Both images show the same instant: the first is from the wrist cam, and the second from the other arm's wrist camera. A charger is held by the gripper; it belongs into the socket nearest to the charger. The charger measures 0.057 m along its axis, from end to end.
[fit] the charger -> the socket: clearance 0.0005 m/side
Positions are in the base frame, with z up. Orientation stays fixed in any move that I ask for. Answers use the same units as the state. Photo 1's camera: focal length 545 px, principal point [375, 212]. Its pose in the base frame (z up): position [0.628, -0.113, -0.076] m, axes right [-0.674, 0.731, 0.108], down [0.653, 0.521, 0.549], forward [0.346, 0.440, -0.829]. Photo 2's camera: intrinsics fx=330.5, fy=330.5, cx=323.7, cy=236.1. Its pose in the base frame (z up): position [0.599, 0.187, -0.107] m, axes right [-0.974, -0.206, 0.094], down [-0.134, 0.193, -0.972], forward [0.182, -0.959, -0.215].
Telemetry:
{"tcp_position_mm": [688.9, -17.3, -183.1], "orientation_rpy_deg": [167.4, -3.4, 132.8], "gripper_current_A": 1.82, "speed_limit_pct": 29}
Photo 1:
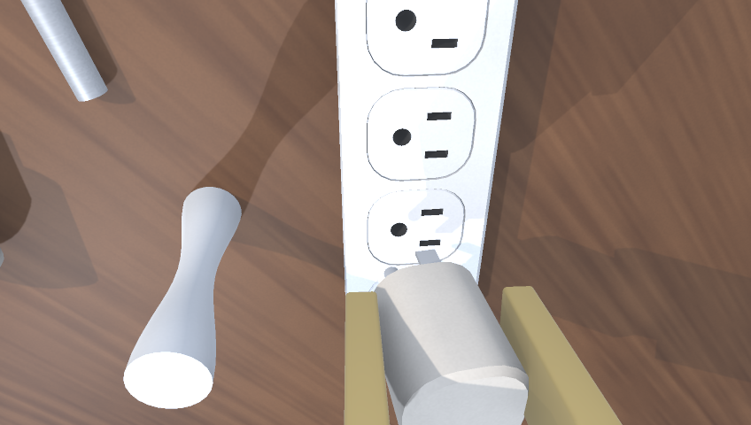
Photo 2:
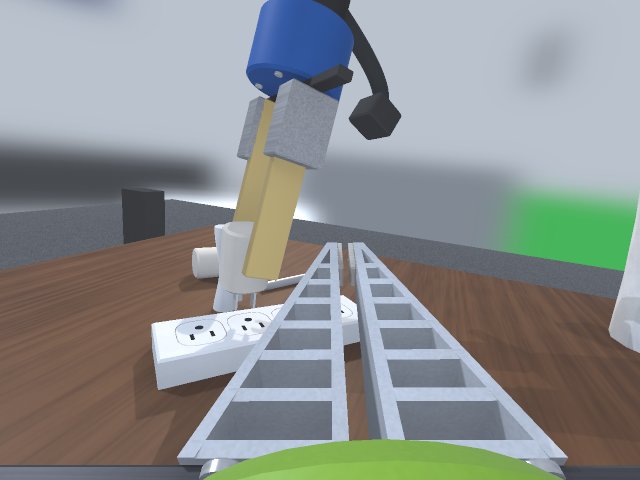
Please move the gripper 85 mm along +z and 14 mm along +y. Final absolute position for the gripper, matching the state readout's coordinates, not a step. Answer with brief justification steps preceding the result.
Now at [688.9, -17.3, -183.1]
Move by [0.0, 14.0, 85.0]
x: 688.9 + 0.0 = 688.9
y: -17.3 + 14.0 = -3.3
z: -183.1 + 85.0 = -98.1
Final answer: [688.9, -3.3, -98.1]
